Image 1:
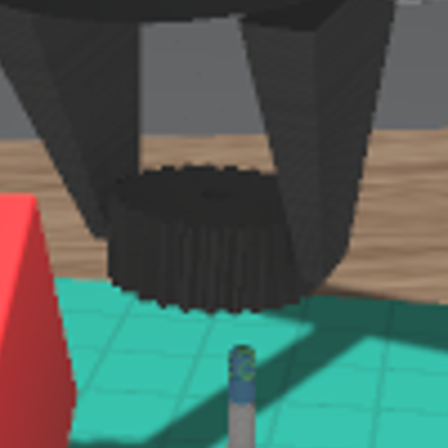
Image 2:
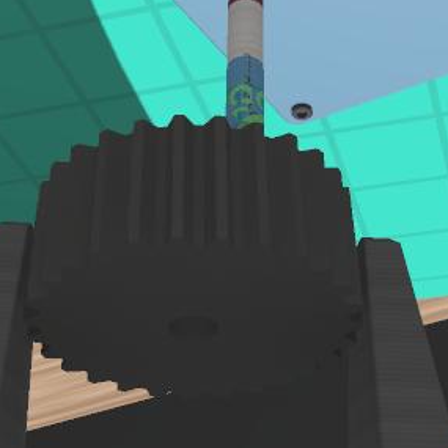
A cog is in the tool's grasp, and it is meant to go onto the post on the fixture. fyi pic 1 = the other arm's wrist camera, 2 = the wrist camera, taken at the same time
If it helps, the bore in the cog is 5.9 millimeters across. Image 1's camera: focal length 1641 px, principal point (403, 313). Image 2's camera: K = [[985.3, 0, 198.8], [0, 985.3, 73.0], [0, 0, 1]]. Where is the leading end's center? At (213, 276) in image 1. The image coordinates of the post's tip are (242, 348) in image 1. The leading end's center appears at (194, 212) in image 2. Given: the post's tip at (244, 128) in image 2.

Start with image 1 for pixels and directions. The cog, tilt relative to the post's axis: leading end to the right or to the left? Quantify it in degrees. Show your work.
Leading end at (213, 276)
10 mm back along its center line: (216, 224)
If it were straight, that would be at (213, 224)
The difference has a component of 2.4 px to the right
At about 5.52 px/mm, that's 2.4 / 5.52 = 0.4 mm
Its back end leans asin(0.4 / 10) = 2° that way, so its leading end points to the left
Answer: 2° left

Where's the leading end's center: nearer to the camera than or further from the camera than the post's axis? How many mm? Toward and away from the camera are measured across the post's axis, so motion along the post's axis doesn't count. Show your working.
Image 1: leading end at (213, 276), post at (242, 348)
Image 2: leading end at (194, 212), post at (244, 128)
Let g be the gap along the axis, d the offset away from image 1's camera, and s the offset to the right in image 1
s ≈ -5.6 mm
In image 1 it looks 13.2 mm out along the axis: 0.92 g + 0.4 d = 13.2
In image 2 it looks 10.5 mm out along the axis: 0.8 g - 0.55 d - 0.24 s = 10.5
Solving: g = 13.2 mm, d = 2.6 mm
Answer: 2.6 mm further

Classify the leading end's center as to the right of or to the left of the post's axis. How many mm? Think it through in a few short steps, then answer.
Leading end at (213, 276), post at (242, 348)
Gap along the axis ≈ 13.3 mm
Pushed straight on, it lands at (212, 341)
Its miss has a component of 30.1 px to the left
Scale that way ≈ 5.37 px/mm
Offset = 30.1 / 5.37 = 5.6 mm
Answer: 5.6 mm left
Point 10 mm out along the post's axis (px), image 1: (243, 298)
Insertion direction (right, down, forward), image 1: [-0.05, 0.92, 0.38]
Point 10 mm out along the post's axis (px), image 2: (244, 191)
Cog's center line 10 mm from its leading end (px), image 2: (194, 284)
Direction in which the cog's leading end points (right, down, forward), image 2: [0.00, -0.75, 0.66]
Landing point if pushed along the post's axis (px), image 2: (198, 127)

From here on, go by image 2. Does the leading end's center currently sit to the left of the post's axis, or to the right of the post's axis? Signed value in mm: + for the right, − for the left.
-6.2

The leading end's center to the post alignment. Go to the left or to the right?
Right

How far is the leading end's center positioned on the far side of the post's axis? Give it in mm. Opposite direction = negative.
0.0
